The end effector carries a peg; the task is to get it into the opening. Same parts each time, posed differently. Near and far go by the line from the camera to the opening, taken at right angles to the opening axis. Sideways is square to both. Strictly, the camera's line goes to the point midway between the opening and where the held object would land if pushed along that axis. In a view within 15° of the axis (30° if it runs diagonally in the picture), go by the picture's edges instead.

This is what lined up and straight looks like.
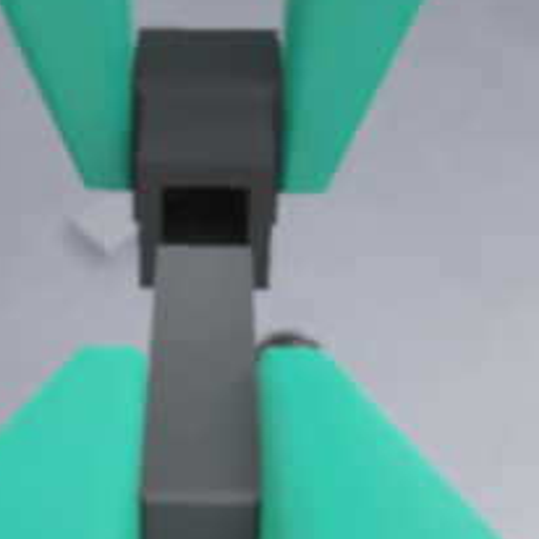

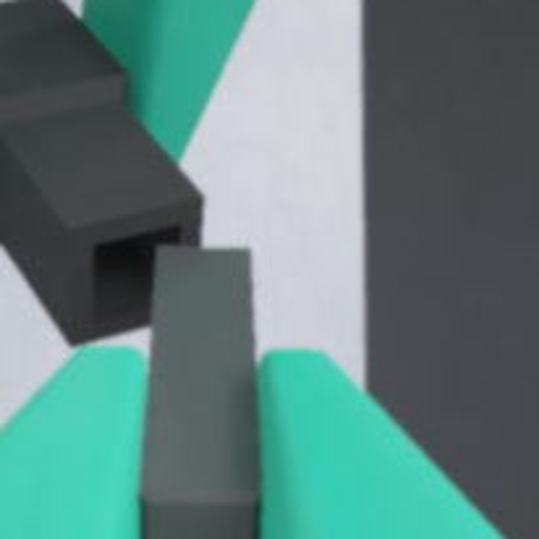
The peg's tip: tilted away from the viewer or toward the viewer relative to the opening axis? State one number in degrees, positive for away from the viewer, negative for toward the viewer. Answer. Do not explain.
25
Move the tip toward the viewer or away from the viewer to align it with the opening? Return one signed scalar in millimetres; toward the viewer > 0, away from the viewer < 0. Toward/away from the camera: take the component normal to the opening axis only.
3.1
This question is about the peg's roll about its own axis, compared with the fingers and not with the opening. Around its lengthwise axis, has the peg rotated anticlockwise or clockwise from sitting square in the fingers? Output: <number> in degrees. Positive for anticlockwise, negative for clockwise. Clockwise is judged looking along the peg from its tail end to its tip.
0
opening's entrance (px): (136, 274)

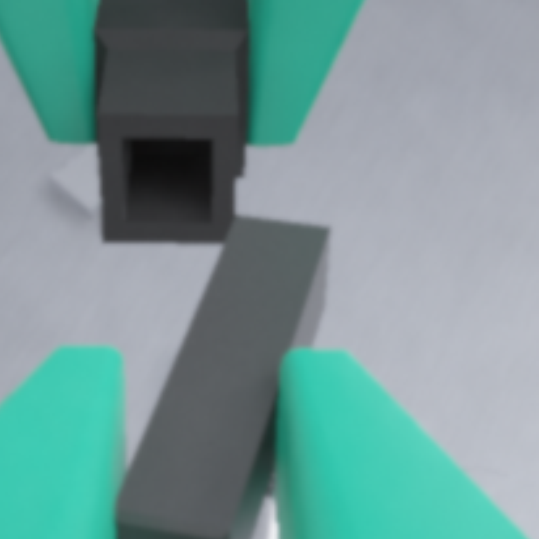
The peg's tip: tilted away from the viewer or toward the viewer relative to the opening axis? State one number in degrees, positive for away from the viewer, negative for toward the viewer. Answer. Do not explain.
-6
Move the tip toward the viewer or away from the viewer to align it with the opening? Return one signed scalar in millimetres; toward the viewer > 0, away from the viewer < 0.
1.3
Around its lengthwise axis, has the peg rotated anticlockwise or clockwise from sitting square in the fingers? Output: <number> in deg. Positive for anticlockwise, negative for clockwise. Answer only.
1
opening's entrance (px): (167, 181)

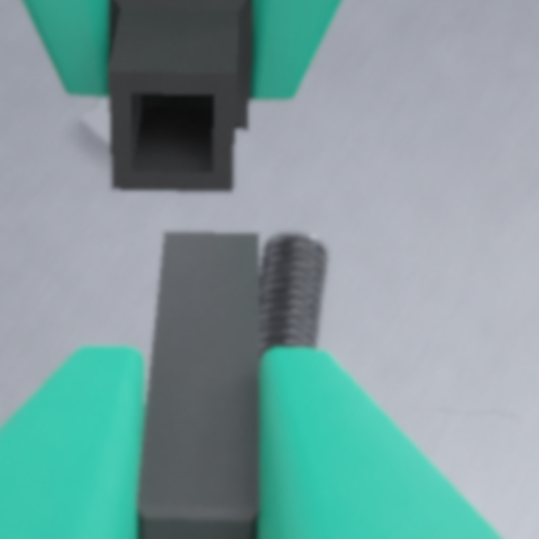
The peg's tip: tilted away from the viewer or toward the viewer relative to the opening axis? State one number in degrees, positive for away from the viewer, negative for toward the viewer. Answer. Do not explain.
0
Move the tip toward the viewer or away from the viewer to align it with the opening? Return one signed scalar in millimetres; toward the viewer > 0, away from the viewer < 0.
0.1
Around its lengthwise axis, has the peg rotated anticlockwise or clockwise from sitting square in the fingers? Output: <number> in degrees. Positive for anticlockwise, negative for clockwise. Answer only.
0
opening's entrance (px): (172, 133)

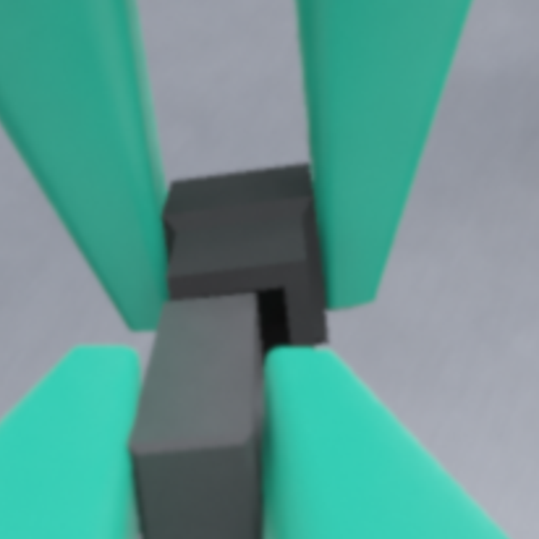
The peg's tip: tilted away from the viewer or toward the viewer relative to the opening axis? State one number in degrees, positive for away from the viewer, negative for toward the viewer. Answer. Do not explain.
2
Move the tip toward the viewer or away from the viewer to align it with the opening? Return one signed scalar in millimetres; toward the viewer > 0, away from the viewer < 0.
-0.6
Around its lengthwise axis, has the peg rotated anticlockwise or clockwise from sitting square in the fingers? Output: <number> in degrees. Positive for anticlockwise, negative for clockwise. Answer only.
7
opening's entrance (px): (244, 336)

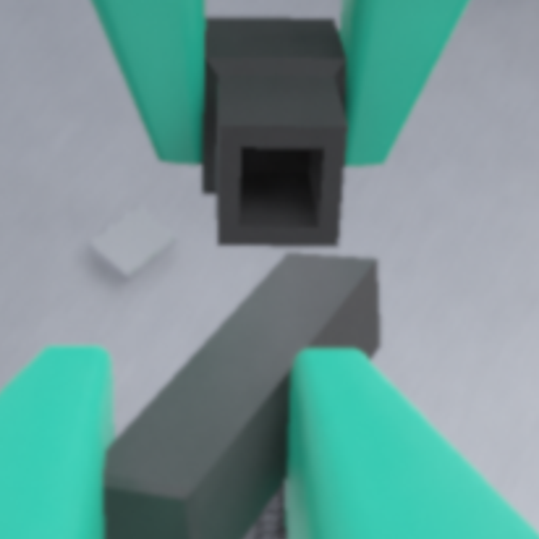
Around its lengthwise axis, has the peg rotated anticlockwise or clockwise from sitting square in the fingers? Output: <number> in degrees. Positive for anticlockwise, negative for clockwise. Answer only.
8
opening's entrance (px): (280, 187)

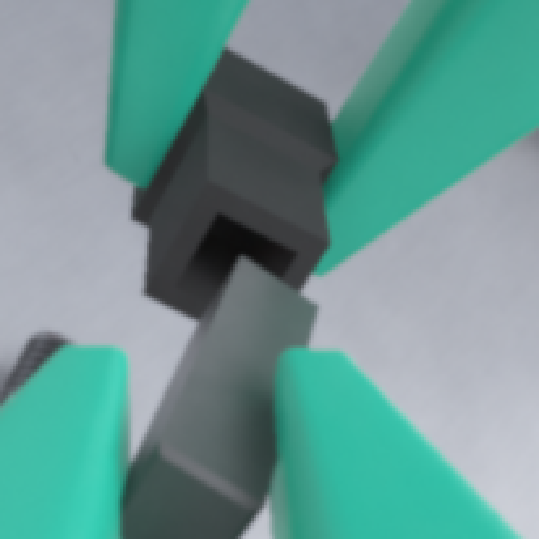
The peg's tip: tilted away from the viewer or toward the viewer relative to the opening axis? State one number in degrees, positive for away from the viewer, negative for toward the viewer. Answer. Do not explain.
7
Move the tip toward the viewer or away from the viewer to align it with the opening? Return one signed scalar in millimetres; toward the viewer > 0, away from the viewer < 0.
1.3
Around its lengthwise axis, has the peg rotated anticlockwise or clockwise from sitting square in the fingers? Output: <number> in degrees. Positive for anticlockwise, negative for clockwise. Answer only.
-30
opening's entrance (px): (235, 269)

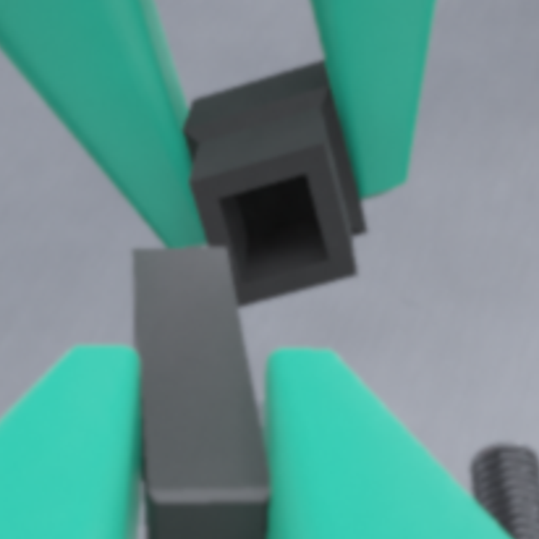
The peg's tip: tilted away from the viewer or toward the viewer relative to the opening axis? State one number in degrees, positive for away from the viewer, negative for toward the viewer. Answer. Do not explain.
-8
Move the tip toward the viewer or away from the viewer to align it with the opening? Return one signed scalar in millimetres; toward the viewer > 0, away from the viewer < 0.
3.7
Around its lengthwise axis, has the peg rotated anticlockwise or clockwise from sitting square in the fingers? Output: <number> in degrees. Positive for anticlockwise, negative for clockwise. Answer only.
0
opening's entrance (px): (274, 229)
